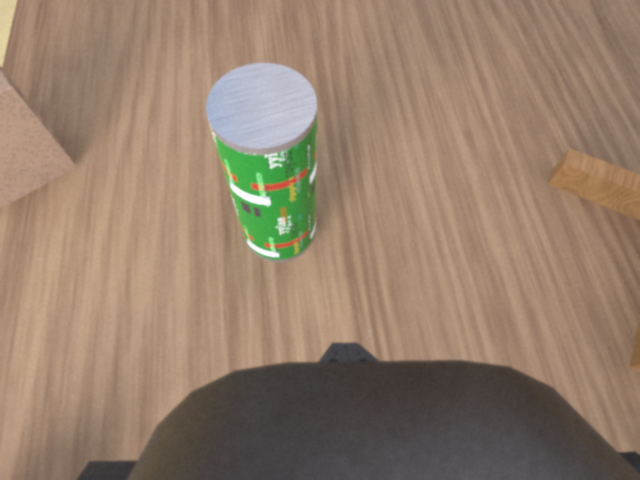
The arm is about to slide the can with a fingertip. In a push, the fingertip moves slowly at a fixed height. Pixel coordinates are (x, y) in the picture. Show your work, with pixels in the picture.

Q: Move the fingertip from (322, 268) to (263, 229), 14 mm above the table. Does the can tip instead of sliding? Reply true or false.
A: Center of mass: (272, 180)
The push is 14 mm up, and the edge of the base is 26 mm past the center of mass.
Tipping takes table friction over about 1.9, and most tables have less.
Answer: false
